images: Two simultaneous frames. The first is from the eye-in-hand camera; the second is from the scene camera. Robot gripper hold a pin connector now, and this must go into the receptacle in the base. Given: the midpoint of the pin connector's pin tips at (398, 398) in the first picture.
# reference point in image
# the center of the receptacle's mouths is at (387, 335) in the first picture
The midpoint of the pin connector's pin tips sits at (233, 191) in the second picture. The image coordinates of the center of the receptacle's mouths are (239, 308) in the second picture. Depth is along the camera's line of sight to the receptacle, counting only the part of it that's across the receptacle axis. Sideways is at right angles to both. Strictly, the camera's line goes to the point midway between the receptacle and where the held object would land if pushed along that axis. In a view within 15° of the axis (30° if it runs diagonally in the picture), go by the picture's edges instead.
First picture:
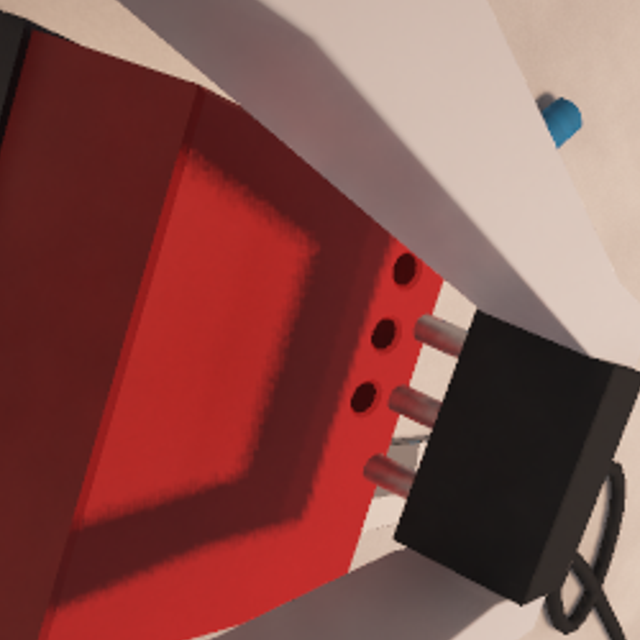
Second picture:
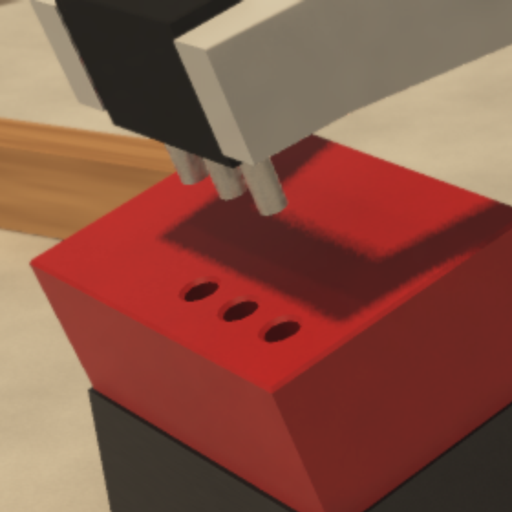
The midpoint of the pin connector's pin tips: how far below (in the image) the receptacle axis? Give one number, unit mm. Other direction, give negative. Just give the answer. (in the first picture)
+9.0

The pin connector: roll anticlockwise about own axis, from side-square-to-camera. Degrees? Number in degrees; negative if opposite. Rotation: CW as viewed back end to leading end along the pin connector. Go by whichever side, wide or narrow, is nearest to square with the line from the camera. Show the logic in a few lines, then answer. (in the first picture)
Across its leading end, its midline runs from (369, 479) to (428, 315)
Square to the camera, that would run from (355, 478) to (440, 320)
So it's rolled about 13° anticlockwise
Answer: +13

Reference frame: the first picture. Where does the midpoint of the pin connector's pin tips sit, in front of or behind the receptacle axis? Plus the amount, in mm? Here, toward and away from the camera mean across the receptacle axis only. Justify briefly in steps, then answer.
The first picture: leading end at (398, 398), receptacle at (387, 335)
The second picture: leading end at (233, 191), receptacle at (239, 308)
Let g be the gap along the axis, d the offset away from the first picture's camera, and s the offset downward in the first picture
s ≈ 9.0 mm
In the first picture it looks 5.1 mm out along the axis: 0.78 g + 0.62 d - 0.03 s = 5.1
In the second picture it looks 6.6 mm across the axis (right is positive): -0.98 d - 0.21 s = 6.6
Solving: g = 13.8 mm, d = -8.7 mm
Answer: 8.7 mm in front
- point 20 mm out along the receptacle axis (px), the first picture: (481, 373)
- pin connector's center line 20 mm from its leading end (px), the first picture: (502, 446)
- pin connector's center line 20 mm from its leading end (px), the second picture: (183, 78)
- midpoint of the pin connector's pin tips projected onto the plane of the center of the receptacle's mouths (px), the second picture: (264, 263)
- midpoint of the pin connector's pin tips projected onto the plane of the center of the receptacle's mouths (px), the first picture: (331, 369)
